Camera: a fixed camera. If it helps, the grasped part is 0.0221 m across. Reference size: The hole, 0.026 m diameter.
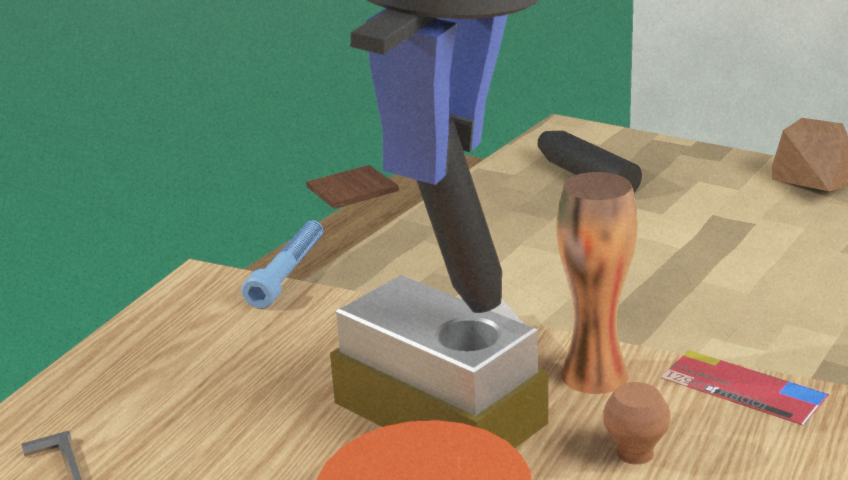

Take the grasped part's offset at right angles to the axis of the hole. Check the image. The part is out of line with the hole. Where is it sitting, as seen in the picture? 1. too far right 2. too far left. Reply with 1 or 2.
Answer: 1
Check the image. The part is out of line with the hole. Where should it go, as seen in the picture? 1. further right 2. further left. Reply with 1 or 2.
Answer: 2
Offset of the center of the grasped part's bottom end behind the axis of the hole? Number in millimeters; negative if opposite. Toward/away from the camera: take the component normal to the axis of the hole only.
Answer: 4.8
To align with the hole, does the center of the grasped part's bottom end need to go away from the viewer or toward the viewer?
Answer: toward
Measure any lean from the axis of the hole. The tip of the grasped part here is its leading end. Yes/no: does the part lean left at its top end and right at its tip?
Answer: yes
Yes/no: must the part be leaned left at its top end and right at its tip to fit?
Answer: no
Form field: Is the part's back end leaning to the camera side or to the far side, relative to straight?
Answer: The back end leans 7.4° to the far side.
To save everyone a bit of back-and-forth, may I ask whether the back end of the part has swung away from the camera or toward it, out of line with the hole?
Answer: Away
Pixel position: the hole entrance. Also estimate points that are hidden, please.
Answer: (468, 333)
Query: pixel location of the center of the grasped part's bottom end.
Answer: (486, 305)
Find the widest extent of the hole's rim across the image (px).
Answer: 61 px
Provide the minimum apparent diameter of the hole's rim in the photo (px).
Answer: 31 px
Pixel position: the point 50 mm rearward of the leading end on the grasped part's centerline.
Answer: (450, 198)
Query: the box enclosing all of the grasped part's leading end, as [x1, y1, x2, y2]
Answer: [471, 298, 501, 313]
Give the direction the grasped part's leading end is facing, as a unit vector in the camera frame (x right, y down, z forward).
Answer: [0.31, 0.90, 0.31]
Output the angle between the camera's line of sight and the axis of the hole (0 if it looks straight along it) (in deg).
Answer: 58.8 deg
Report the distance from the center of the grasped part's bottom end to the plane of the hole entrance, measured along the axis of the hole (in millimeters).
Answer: 10.8 mm
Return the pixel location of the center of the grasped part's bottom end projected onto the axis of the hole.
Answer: (467, 311)
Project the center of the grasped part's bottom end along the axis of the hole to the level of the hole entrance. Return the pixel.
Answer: (487, 327)
